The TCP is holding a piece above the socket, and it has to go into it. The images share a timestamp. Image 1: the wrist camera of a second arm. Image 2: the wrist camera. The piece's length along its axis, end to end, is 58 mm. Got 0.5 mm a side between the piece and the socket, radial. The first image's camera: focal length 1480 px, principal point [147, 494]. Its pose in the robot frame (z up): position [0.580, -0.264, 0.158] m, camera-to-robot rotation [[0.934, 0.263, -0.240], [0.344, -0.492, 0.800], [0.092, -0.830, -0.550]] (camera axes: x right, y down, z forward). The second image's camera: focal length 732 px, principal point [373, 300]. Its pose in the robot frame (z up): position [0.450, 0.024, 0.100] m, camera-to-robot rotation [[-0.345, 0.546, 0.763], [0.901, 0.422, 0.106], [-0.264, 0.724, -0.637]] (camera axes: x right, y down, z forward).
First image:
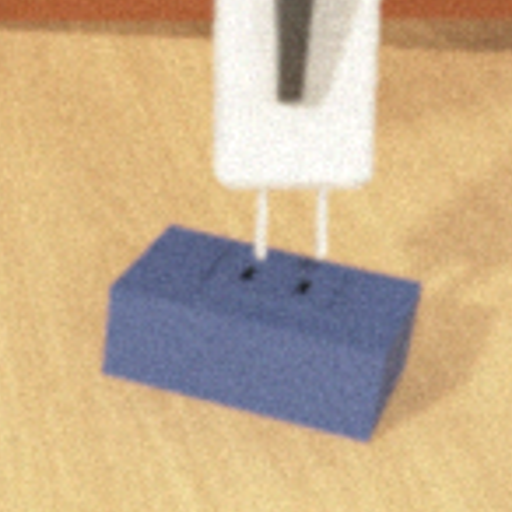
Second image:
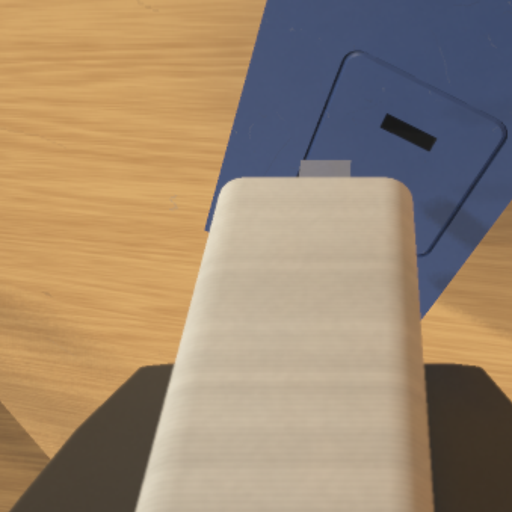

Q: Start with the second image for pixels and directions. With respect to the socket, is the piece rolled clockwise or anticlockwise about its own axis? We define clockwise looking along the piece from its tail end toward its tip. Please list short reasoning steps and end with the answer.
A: Across its tip, its midline runs from [304, 204] to [352, 204]
Matched to the socket, that would run from [305, 197] to [350, 211]
So it's rolled about 22° anticlockwise
So: anticlockwise

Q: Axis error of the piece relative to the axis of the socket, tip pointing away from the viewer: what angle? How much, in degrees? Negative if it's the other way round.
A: +10

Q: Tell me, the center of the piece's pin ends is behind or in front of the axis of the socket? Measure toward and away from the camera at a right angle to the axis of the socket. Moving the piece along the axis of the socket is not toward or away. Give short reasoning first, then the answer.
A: The second image: tip at [328, 204], socket at [390, 166]
The first image: tip at [289, 256], socket at [275, 280]
Let g be the gap along the axis, d the offset away from the second image's camera, and s the offset to the right in the second image
s ≈ -5.6 mm
In the second image it looks 7.8 mm out along the axis: 0.65 g + 0.76 d + 0.03 s = 7.8
In the first image it looks 5.3 mm out along the axis: 0.91 g - 0.08 d + 0.41 s = 5.3
Solving: g = 8.6 mm, d = 3.1 mm
So: behind
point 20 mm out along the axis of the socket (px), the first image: [289, 194]
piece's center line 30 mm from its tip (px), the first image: [292, 111]
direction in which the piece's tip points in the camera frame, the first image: [0.01, 0.95, 0.31]
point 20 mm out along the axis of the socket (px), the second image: [349, 266]
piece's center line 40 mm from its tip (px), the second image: [309, 457]
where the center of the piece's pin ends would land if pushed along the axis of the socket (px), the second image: [346, 165]
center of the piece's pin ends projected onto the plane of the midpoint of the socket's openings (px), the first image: [283, 293]

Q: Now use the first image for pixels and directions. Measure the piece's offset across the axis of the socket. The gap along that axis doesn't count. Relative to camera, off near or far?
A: Near
